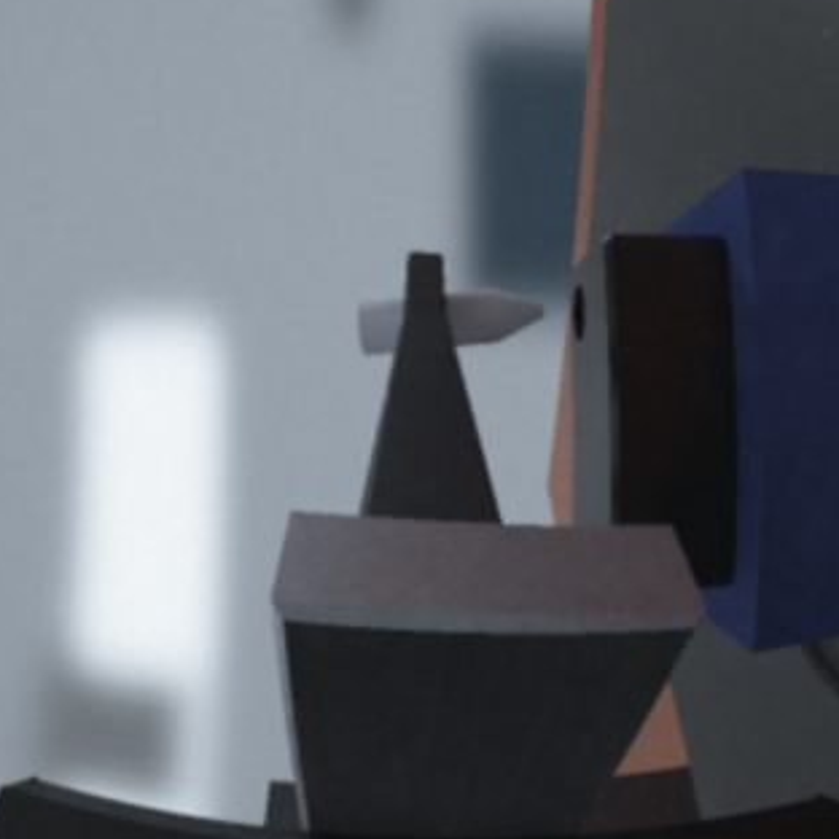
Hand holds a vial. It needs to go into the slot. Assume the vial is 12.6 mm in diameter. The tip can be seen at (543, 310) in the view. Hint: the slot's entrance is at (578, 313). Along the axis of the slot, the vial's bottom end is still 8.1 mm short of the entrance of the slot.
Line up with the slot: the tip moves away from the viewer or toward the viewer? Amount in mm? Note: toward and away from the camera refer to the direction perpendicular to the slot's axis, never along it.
Hard to tell from this view: somewhere between 4 mm toward and 8 mm away. I'd look again from closer, or from another side.

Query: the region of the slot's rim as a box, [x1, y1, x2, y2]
[573, 284, 585, 341]

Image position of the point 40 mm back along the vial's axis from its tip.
(371, 328)

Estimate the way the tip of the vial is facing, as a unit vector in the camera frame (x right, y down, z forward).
[0.99, -0.10, -0.05]

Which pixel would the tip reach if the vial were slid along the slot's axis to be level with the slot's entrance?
(577, 310)
